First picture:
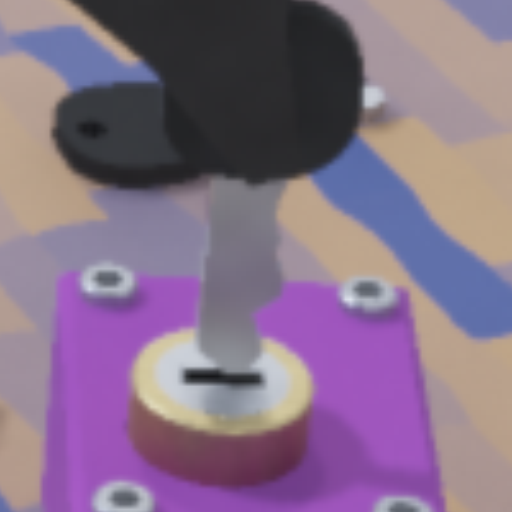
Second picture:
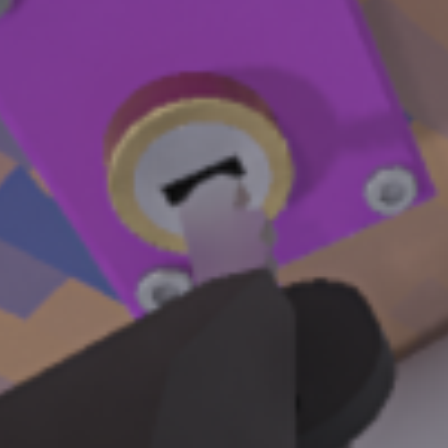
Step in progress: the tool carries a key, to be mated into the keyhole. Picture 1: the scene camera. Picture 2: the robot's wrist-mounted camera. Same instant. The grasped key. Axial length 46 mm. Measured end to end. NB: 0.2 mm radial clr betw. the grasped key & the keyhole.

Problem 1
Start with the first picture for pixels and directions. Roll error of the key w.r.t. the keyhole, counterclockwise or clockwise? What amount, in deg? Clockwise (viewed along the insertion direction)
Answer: Counterclockwise, 1.7 degrees
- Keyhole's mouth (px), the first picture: x=222, y=377
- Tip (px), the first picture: x=233, y=365
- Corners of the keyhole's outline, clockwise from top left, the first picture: x=180, y=367, x=263, y=371, x=265, y=387, x=181, y=383
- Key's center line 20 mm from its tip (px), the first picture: x=249, y=214
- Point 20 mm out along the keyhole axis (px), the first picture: x=238, y=226
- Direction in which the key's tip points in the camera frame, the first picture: [-0.01, 0.87, 0.50]
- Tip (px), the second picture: x=216, y=188
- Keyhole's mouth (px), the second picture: x=203, y=180
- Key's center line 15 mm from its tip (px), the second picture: x=237, y=258
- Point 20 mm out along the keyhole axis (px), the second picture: x=231, y=275
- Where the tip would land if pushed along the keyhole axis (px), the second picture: x=213, y=180
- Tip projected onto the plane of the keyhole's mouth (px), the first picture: x=232, y=380

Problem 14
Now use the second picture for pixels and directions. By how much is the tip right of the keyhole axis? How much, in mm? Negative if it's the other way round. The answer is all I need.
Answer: 1

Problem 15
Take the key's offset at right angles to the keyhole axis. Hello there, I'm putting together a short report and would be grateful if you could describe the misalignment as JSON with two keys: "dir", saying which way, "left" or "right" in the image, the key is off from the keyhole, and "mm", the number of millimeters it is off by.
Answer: {"dir": "right", "mm": 1}
